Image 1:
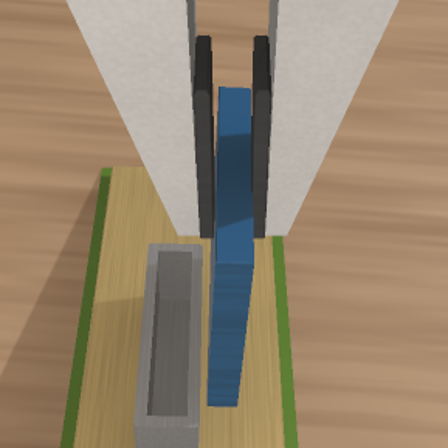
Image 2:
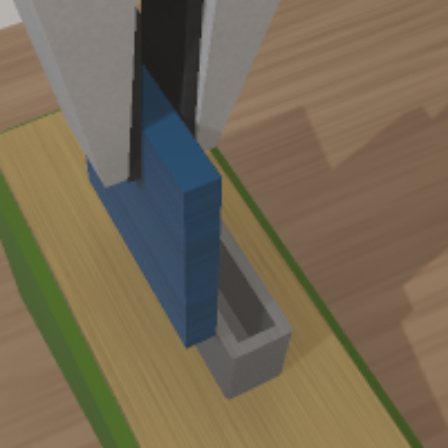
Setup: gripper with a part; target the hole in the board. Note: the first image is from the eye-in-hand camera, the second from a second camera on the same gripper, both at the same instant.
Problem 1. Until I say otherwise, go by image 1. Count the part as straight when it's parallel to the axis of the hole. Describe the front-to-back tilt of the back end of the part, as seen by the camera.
Leaning toward the camera
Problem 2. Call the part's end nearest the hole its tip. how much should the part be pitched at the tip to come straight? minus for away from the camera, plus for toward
+3°
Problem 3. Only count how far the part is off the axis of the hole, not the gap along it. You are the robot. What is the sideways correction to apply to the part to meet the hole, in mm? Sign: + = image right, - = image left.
-9 mm
